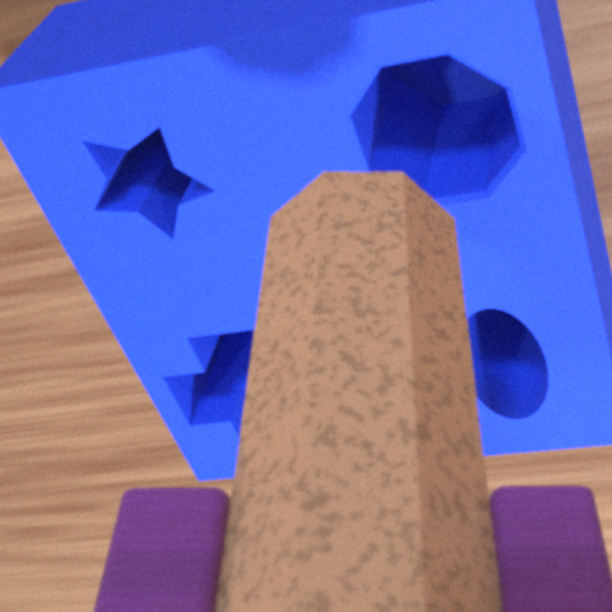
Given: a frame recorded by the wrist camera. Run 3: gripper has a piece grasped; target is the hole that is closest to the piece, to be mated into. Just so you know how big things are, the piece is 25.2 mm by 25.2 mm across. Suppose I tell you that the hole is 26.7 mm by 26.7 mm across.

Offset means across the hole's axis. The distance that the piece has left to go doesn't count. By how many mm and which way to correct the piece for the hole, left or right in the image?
6.6 mm right
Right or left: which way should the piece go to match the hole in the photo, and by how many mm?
Right, 6.6 mm
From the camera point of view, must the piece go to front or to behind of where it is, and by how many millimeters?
To behind, 0.6 mm
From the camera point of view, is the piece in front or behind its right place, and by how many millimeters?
In front, 0.6 mm
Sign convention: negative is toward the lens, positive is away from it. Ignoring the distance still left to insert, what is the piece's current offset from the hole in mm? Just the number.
-0.6
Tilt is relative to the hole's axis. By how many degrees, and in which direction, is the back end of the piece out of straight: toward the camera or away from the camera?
4°, toward the camera
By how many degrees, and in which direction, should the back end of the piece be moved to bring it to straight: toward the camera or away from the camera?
4°, away from the camera
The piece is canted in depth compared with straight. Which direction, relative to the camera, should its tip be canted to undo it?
Toward the camera
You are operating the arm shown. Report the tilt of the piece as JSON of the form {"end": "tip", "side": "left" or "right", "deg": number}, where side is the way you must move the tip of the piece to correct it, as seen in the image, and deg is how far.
{"end": "tip", "side": "right", "deg": 8}
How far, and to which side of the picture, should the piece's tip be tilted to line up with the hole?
8° to the right
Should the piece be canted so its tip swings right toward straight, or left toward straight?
Right
